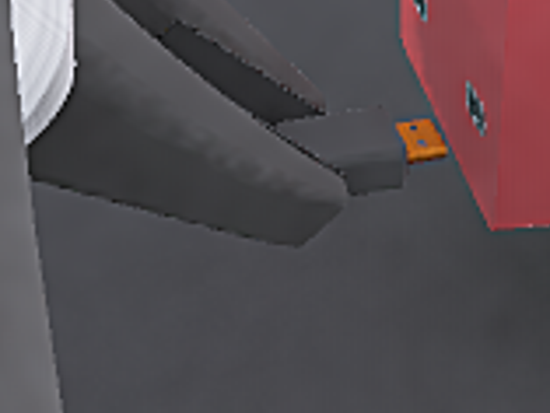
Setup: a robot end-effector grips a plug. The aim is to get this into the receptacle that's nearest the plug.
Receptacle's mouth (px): (475, 108)
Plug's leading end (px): (437, 137)
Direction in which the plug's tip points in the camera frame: [0.98, -0.14, 0.14]
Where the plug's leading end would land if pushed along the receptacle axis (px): (484, 133)

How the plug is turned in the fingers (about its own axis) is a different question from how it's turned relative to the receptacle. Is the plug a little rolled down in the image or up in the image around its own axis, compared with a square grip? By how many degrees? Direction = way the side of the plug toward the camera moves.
Hard to tell from this view: probably between 26° up and 4° down. A closer look or another angle would help.

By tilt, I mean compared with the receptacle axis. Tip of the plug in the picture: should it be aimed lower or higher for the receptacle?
lower

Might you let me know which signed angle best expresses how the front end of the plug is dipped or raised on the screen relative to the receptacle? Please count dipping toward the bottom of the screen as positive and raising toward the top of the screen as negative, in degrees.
-4°

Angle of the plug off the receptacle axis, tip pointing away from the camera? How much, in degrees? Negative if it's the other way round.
5

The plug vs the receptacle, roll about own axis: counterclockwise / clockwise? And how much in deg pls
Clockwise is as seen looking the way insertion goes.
Unclear from this view: somewhere between 25° clockwise and 6° counterclockwise. I'd look again from closer, or from another side.

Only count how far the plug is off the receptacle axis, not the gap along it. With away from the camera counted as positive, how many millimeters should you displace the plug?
3.5 mm

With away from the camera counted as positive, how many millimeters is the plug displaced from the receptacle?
-3.5 mm

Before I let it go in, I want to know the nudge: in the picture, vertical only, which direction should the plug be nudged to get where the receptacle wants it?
Up

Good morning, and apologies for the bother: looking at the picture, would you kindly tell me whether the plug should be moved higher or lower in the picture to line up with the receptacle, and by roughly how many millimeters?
Higher, by 4.0 mm
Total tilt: 6°
